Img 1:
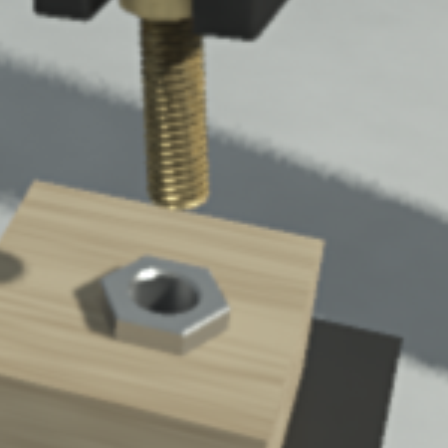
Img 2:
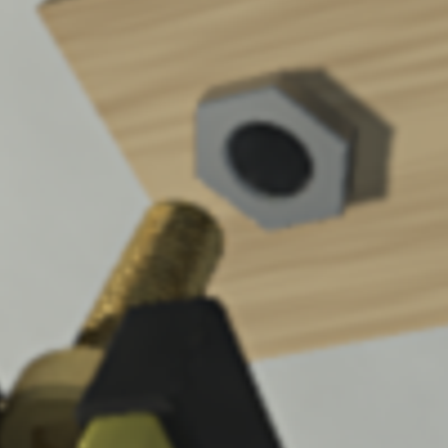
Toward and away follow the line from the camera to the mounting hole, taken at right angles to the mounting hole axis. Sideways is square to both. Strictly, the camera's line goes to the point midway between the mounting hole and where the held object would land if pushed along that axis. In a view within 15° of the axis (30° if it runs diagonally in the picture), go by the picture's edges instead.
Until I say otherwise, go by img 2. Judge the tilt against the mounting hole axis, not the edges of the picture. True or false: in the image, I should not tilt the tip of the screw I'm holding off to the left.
True

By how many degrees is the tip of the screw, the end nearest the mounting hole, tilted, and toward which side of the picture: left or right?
4° to the left

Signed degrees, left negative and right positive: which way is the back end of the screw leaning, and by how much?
+4°

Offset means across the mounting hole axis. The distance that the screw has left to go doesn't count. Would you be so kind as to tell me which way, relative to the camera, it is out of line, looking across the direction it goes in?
Toward the camera

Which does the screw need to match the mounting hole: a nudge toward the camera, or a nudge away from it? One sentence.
It needs a nudge away from the camera.

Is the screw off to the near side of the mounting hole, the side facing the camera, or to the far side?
near

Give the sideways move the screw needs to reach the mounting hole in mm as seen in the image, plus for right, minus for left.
+3.7 mm

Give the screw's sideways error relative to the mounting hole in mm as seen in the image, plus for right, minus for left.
-3.7 mm

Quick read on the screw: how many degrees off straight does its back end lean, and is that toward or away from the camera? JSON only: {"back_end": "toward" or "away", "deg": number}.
{"back_end": "toward", "deg": 6}

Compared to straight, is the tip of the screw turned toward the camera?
No
